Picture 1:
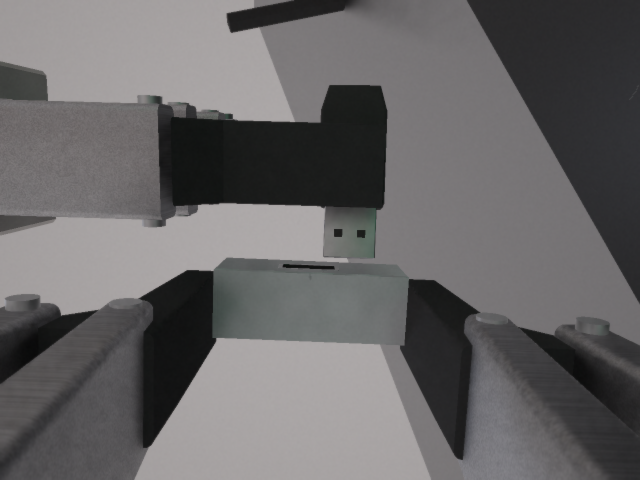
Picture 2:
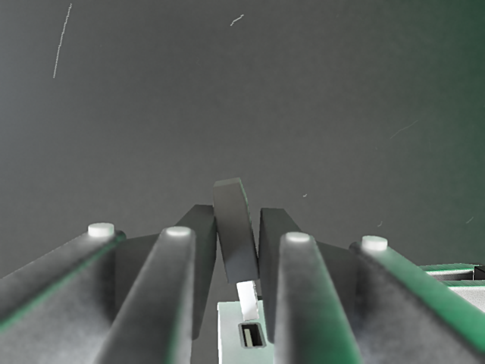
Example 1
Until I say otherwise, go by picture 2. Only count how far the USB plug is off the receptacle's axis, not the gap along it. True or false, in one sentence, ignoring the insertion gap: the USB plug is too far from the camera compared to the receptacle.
True, it is too far from the camera.
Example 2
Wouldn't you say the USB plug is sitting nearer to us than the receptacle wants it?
No
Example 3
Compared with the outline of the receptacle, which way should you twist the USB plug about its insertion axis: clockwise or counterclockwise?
Twist it counterclockwise.
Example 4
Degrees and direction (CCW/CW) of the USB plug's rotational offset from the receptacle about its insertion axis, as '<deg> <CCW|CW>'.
5 CW
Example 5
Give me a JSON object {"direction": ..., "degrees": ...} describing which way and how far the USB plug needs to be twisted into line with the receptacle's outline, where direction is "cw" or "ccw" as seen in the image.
{"direction": "ccw", "degrees": 5}
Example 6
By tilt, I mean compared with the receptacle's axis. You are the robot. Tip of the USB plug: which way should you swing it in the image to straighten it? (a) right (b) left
b
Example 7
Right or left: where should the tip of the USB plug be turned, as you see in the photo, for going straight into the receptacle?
left
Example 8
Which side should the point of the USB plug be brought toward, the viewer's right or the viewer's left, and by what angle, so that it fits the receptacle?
The viewer's left, 10°
